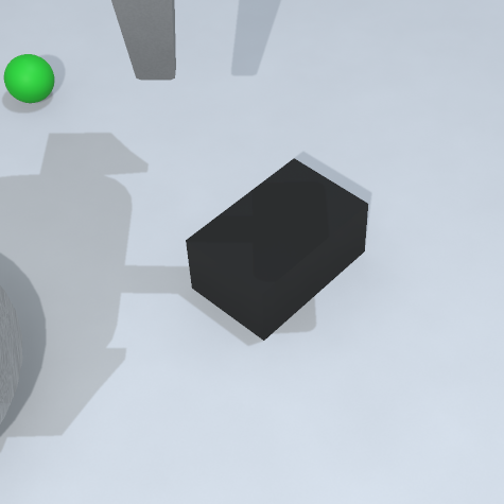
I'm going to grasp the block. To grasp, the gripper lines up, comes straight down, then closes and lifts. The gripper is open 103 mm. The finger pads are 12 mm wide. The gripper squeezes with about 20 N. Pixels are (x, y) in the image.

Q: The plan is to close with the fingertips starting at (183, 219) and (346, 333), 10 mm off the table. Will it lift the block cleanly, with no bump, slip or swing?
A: Yes.
